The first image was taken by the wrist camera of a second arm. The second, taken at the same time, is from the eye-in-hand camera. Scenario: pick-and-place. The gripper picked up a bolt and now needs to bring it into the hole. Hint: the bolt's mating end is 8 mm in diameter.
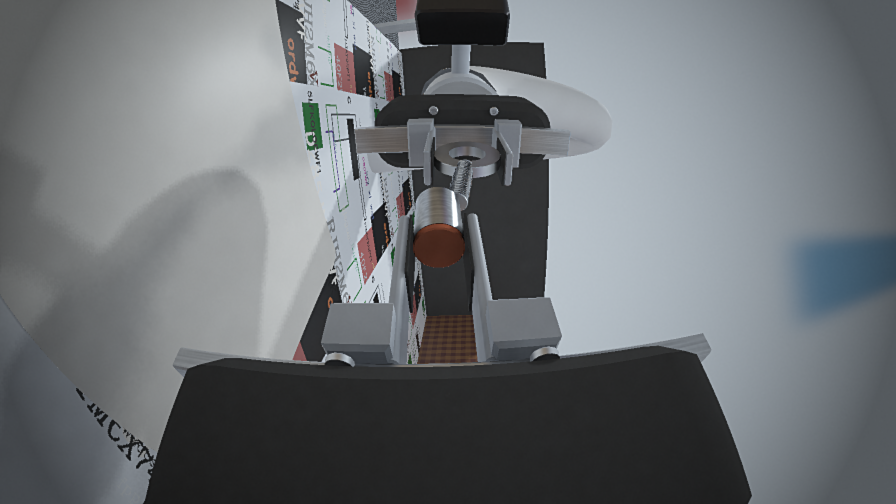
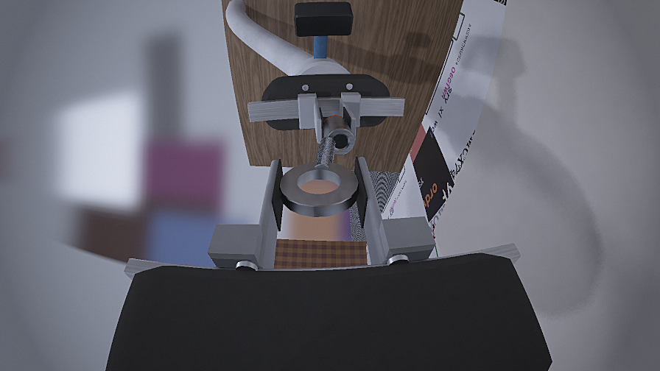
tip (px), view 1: (456, 202)
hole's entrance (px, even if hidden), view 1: (437, 205)
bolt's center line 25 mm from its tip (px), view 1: (464, 171)
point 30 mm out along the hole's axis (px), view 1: (436, 167)
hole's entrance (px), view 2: (340, 142)
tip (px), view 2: (327, 143)
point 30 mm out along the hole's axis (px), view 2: (350, 171)
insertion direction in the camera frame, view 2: [-0.09, -0.55, 0.83]
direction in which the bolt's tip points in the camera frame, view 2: [0.09, -0.56, 0.82]
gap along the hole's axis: 1 mm
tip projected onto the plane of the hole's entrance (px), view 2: (327, 142)
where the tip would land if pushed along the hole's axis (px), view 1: (457, 204)
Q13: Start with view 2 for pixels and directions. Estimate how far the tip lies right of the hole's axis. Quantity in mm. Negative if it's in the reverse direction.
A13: -7
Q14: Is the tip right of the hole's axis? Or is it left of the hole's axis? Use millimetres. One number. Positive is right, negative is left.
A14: -7
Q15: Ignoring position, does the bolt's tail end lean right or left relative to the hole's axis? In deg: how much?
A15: 10 deg left
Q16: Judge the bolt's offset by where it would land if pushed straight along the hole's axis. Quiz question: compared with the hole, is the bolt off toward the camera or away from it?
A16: Toward it
